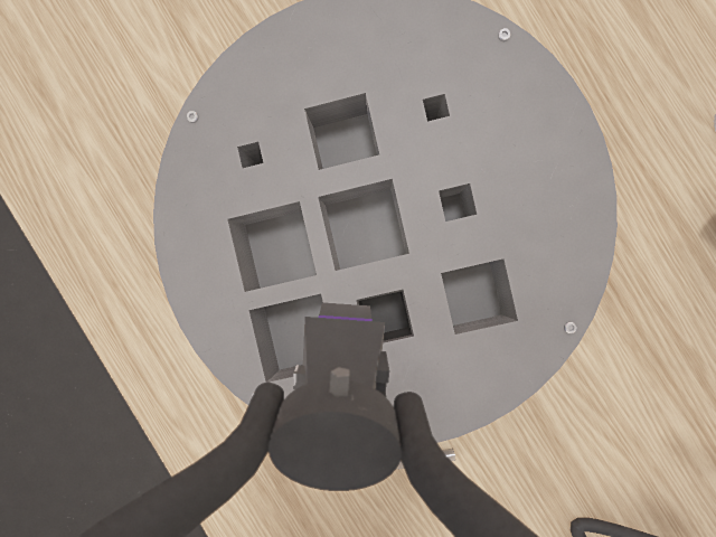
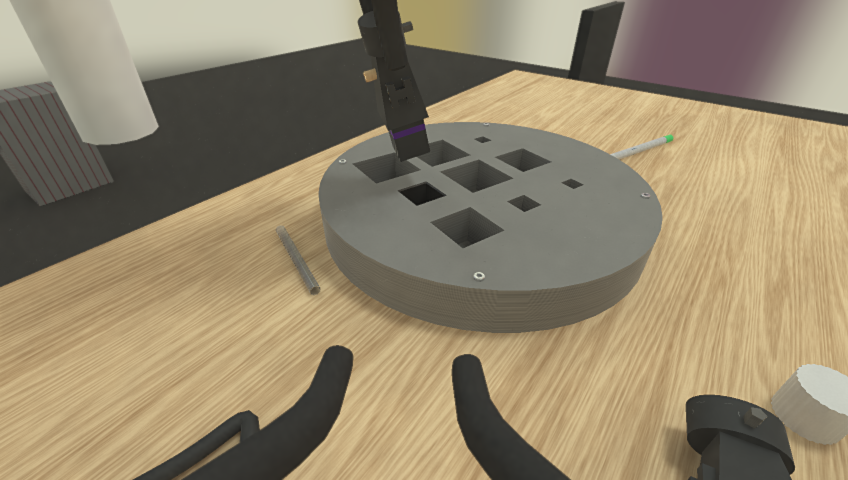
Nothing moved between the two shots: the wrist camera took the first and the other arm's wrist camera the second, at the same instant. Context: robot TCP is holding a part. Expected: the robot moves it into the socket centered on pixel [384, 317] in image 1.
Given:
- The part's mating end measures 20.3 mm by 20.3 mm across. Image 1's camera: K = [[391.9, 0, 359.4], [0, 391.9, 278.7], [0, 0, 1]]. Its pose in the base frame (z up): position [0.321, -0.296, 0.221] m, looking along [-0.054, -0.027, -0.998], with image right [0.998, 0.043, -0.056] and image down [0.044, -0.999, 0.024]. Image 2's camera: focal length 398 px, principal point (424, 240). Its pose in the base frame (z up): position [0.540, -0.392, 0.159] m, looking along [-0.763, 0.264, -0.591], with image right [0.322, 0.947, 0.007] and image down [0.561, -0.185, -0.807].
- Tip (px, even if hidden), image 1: (344, 325)
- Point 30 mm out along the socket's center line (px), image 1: (385, 326)
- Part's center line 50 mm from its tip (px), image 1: (340, 386)
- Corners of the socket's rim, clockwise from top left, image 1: (358, 301), (401, 291), (411, 334), (368, 344)
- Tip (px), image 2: (411, 149)
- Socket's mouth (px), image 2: (421, 192)
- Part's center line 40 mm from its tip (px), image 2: (396, 91)
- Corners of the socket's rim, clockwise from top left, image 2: (398, 190), (426, 182), (445, 195), (417, 205)
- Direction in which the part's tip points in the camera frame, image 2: [0.19, 0.70, 0.69]
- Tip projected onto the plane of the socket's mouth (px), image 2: (411, 181)
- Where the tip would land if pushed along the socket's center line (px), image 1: (349, 319)
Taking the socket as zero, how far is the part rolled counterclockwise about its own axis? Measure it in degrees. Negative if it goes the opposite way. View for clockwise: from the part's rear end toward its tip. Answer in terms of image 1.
-18
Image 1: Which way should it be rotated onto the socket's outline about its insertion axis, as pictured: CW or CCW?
CCW
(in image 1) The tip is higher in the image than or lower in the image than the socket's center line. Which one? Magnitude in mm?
Lower, 1 mm
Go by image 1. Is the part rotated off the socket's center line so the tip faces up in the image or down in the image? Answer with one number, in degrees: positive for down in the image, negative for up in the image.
-14
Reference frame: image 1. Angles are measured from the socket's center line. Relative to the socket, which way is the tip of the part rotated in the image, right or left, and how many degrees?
Left, 4 degrees
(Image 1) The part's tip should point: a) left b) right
b
